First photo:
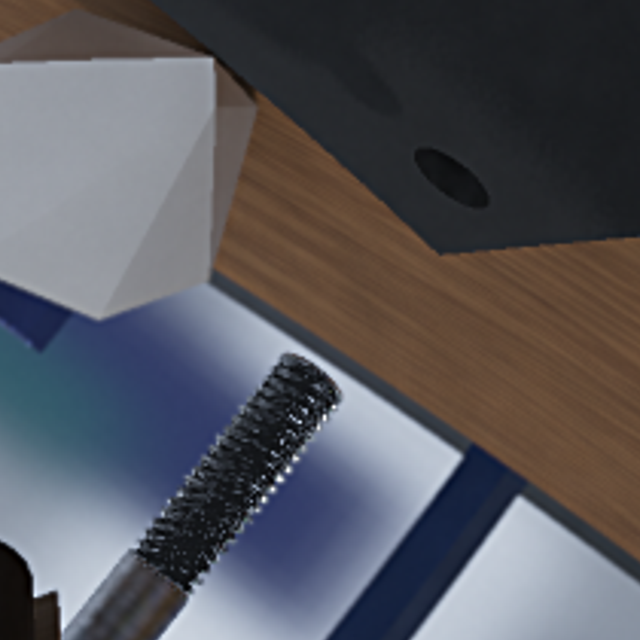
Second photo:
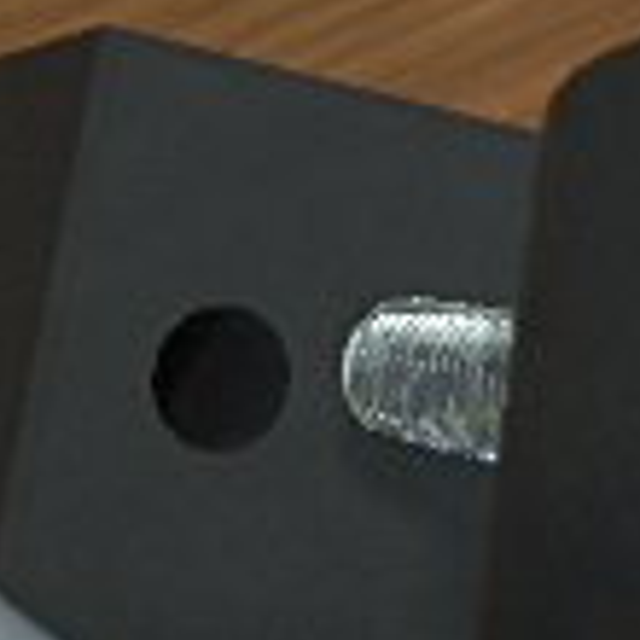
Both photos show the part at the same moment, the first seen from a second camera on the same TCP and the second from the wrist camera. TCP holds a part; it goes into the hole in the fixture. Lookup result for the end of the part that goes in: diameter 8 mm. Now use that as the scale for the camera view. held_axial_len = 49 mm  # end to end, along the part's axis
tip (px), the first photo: (313, 376)
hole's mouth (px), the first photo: (451, 178)
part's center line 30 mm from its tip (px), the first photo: (127, 615)
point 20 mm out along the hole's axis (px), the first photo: (341, 326)
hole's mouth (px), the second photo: (222, 378)
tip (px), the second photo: (401, 366)
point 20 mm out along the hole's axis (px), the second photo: (366, 372)
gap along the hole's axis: 26 mm
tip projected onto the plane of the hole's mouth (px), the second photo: (210, 375)
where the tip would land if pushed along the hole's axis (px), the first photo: (456, 183)
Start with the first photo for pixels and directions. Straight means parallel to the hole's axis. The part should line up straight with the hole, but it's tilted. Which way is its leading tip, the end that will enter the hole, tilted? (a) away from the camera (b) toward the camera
a
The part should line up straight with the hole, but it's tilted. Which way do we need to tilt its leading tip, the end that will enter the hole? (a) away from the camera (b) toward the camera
b
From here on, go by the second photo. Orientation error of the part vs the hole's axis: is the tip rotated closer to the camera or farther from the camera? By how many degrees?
closer, 1 deg
